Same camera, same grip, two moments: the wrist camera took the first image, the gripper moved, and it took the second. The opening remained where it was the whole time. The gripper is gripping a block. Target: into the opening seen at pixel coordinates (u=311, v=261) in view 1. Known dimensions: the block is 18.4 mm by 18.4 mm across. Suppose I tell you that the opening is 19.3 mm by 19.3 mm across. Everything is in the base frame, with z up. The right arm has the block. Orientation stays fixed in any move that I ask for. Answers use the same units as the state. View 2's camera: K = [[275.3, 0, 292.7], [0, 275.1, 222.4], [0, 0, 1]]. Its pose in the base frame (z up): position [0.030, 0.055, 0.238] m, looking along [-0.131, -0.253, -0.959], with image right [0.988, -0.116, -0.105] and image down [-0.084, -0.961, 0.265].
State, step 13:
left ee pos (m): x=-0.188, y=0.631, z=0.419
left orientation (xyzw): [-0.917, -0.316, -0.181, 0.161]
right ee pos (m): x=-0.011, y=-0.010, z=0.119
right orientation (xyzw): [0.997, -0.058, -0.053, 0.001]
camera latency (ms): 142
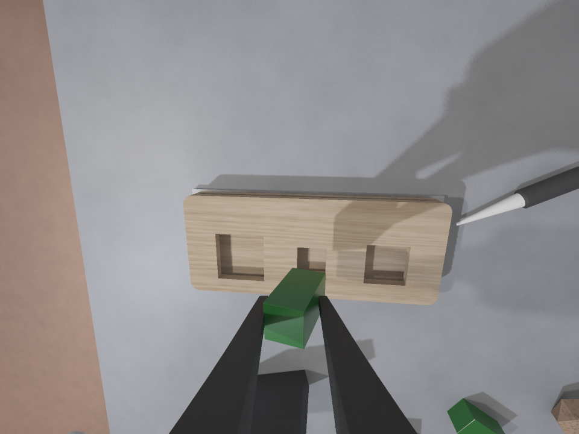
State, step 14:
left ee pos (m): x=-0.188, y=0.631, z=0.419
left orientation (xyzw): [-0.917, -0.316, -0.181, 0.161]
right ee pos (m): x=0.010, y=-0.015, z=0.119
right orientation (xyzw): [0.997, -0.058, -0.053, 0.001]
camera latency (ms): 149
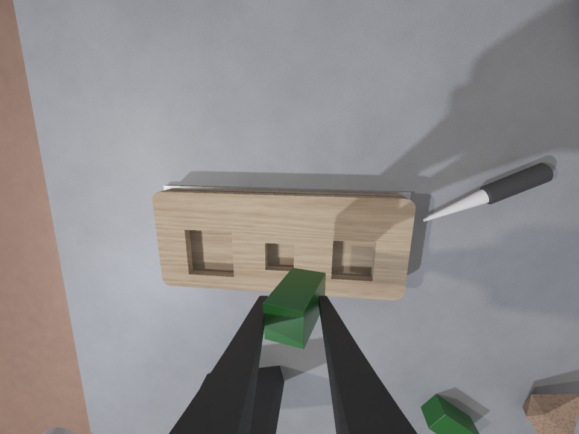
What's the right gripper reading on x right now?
0.010 m

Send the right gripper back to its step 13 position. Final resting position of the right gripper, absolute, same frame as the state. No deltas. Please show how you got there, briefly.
Now at x=0.010, y=-0.015, z=0.119
Move by x=-0.021, y=0.005, z=0.000
x: 0.010 - 0.021 = -0.011
y: -0.015 + 0.005 = -0.010
z: 0.119 + 0.000 = 0.119
Final answer: x=-0.011, y=-0.010, z=0.119

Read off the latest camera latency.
149 ms
